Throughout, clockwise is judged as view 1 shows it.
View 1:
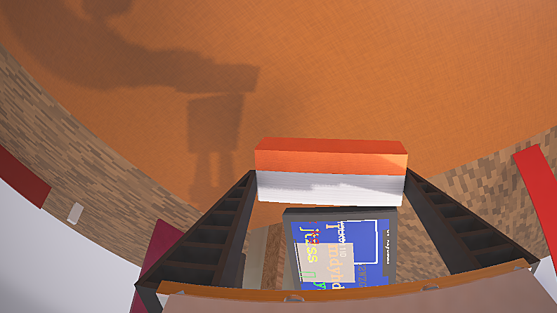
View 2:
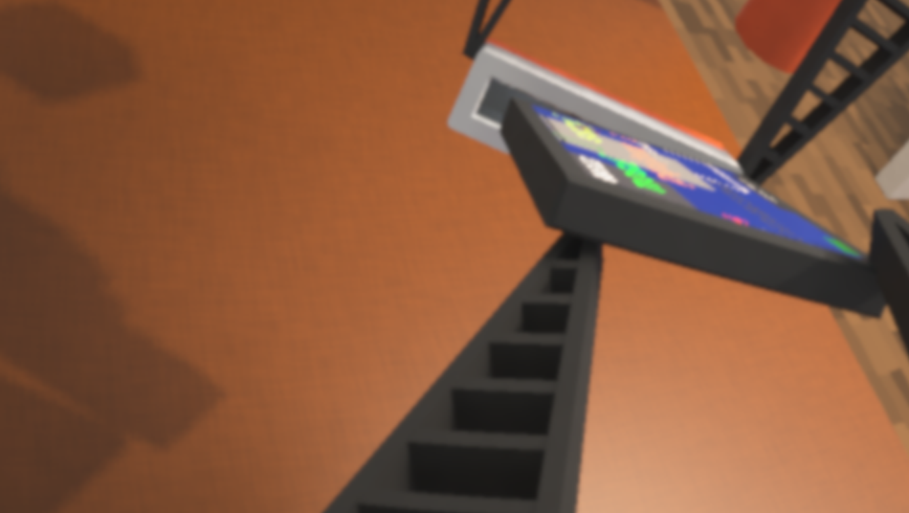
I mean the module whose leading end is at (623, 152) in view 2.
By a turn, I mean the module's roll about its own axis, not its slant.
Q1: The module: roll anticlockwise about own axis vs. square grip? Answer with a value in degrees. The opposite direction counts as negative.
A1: +21
